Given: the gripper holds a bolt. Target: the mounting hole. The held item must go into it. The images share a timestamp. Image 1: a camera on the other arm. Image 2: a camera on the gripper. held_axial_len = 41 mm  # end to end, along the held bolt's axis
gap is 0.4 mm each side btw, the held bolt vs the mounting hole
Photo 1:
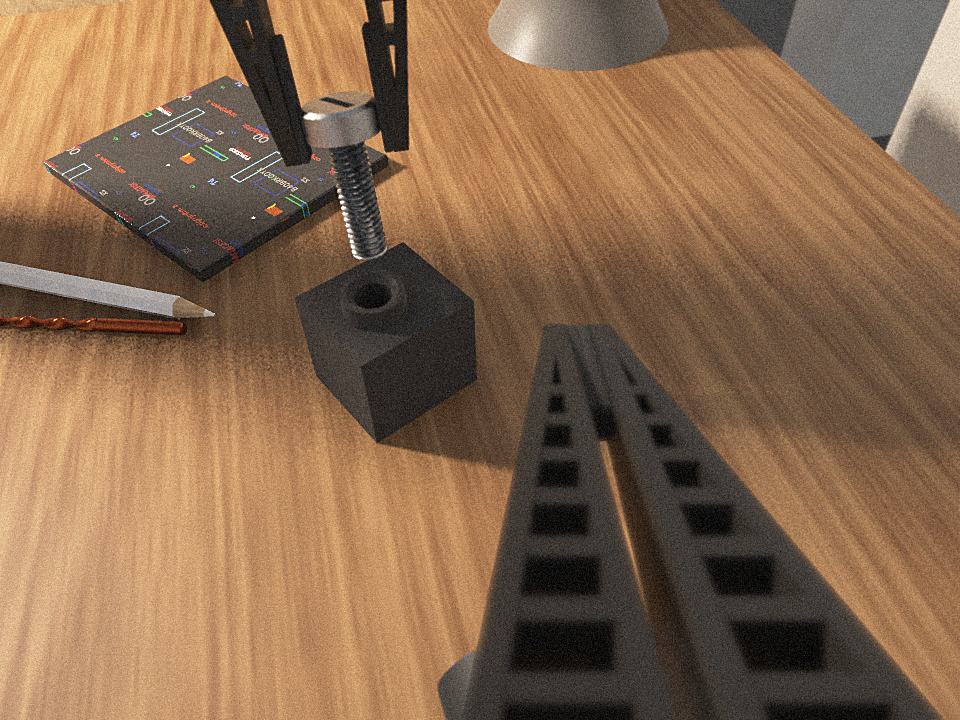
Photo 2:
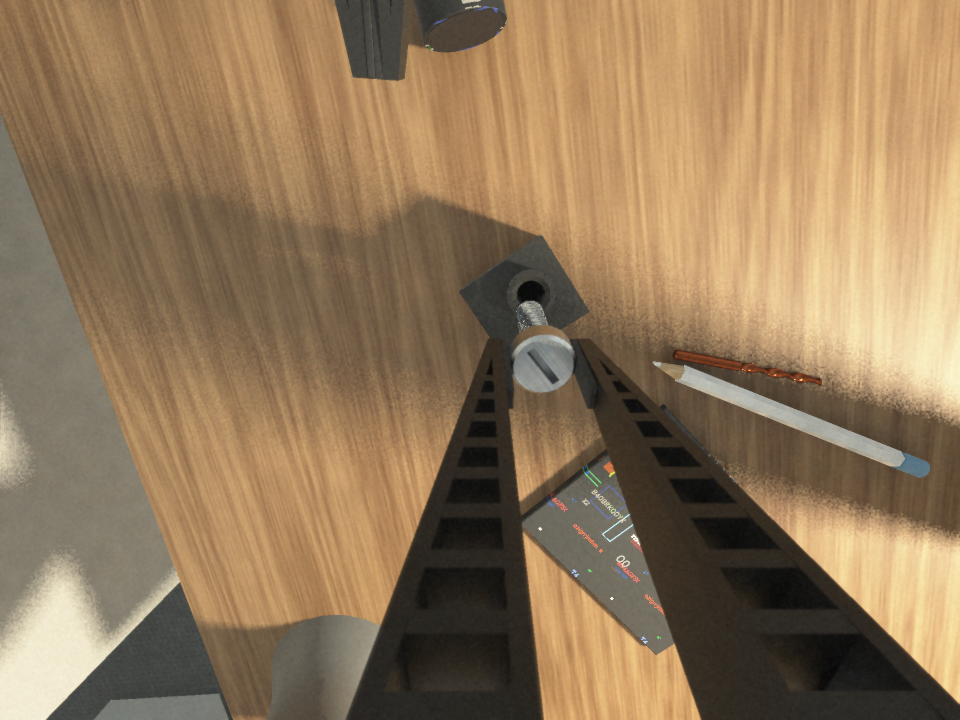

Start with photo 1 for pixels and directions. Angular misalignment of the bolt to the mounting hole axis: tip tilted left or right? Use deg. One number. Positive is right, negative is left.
3
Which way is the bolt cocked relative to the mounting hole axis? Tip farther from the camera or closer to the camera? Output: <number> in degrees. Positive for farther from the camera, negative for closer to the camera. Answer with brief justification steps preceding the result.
If it were straight, the bolt would be seen about 51° from end-on
It's seen about 64° from end-on
Its rear end leans 64 - 51 = 13° farther from the camera, so its tip points closer to the camera
=> -13
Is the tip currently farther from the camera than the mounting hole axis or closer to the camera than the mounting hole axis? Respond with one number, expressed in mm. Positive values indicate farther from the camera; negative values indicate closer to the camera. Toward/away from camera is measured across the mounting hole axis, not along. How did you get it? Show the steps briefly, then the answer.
Tip at [370, 252], mounting hole at [372, 290]
Gap along the axis ≈ 9.4 mm
Pushed straight in, it lands at [374, 277]
Its miss has a component of 12.1 px farther from the camera
Scale that way ≈ 2.37 px/mm
Offset = 12.1 / 2.37 = 5.1 mm
=> 5.1
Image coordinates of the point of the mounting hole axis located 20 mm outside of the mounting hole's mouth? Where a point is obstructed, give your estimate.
[362, 233]
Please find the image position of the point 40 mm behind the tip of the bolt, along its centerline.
[337, 106]
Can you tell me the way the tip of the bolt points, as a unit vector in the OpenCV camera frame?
[0.11, 0.81, 0.58]
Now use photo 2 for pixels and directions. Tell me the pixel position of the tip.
[529, 312]
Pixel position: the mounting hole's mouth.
[531, 295]
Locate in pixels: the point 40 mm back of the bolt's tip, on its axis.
[543, 365]
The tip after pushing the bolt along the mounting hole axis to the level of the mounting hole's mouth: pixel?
[528, 308]
